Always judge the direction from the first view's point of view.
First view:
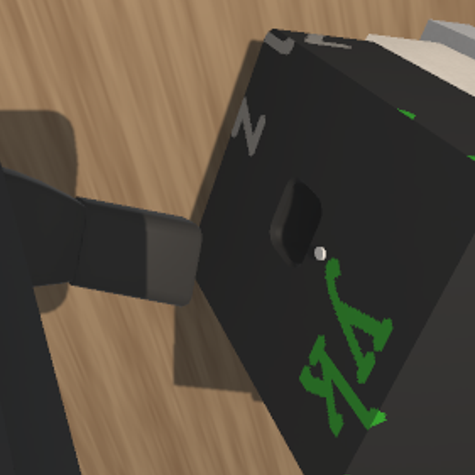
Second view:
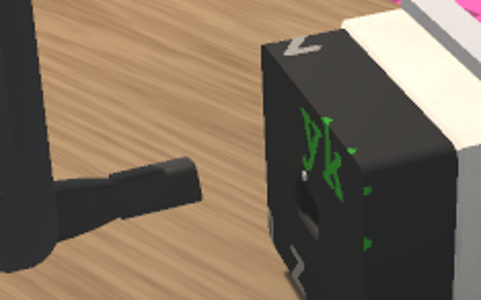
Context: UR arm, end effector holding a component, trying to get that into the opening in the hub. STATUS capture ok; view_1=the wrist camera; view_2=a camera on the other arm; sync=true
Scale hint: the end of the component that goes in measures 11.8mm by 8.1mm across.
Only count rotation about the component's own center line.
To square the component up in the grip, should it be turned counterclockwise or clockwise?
Clockwise
